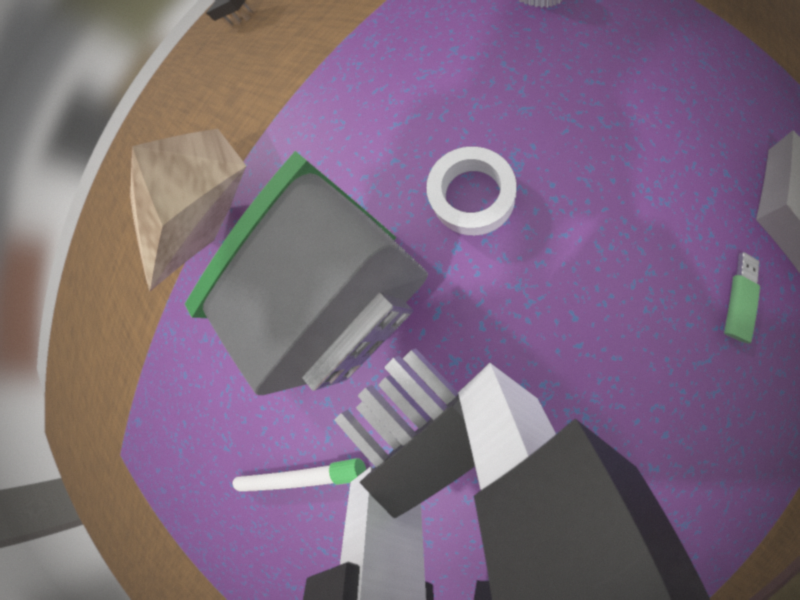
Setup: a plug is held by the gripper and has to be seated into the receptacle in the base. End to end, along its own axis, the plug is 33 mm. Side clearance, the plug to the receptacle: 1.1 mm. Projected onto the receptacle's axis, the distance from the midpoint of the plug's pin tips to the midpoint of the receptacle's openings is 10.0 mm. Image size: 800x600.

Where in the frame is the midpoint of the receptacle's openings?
[366, 349]

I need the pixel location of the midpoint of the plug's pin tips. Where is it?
[375, 384]

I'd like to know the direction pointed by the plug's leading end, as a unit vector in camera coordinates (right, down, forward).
[-0.67, -0.69, 0.28]

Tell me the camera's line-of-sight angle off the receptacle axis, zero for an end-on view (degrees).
77 degrees

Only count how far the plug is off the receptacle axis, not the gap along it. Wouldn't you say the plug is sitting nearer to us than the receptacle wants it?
Yes

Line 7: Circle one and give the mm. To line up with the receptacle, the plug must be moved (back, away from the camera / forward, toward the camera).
Back, away from the camera, 2 mm

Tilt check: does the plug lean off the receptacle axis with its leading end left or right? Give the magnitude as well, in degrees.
0 degrees

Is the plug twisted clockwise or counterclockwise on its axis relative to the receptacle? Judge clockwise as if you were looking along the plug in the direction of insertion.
Counterclockwise

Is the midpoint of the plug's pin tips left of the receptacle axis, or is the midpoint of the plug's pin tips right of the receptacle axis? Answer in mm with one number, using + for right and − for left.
-5

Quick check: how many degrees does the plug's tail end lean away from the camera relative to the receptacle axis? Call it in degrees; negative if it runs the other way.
-1

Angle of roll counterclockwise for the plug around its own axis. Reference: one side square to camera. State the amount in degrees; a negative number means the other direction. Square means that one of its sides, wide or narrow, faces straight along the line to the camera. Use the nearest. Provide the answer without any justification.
31

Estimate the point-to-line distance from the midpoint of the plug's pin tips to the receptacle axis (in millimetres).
5 mm
